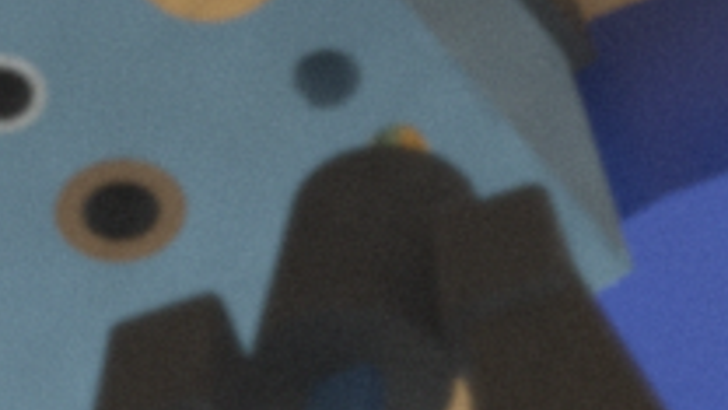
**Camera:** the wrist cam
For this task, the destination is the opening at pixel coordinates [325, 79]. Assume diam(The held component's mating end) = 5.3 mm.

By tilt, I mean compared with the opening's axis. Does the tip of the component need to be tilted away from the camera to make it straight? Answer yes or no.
no
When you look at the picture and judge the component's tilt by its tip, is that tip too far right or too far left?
The tip is too far right.
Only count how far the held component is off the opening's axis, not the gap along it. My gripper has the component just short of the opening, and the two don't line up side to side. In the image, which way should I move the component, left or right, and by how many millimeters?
Left, 5 mm
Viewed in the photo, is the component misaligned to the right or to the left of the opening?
Right
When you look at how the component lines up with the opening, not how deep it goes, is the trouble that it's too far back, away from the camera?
Yes
